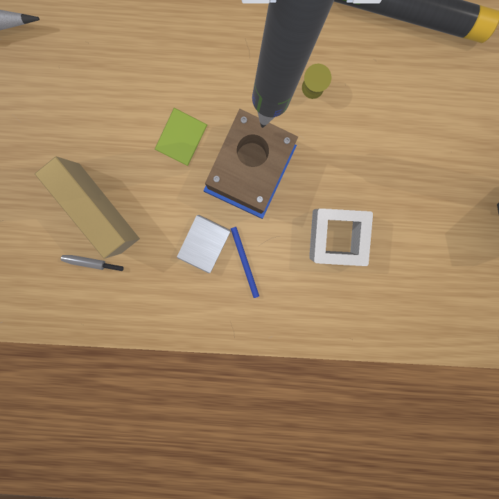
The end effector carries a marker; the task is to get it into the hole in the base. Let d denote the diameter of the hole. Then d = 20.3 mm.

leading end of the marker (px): [262, 126]
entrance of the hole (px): [252, 150]
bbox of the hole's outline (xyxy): [236, 134, 269, 166]
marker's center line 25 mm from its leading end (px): [267, 109]
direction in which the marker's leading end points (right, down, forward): [-0.07, 0.02, 1.00]
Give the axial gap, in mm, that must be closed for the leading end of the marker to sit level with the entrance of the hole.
Can't tell exactly from nearly end-on: about 0 to 15 mm. A side view would help.
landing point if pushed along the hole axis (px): [261, 130]
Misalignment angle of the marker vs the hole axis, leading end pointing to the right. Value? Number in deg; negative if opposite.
-2
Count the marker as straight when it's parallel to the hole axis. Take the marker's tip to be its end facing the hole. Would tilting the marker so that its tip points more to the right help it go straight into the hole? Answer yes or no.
yes
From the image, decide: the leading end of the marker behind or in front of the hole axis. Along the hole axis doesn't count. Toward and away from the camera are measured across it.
behind
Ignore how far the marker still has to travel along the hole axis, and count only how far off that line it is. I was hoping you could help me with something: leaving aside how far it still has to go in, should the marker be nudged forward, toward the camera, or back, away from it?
forward
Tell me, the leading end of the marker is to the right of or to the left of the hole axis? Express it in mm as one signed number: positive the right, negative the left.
3
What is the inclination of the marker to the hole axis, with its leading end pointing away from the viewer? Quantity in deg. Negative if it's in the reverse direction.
-3
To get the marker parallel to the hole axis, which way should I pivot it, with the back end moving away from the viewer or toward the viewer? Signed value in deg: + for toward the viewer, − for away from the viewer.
3
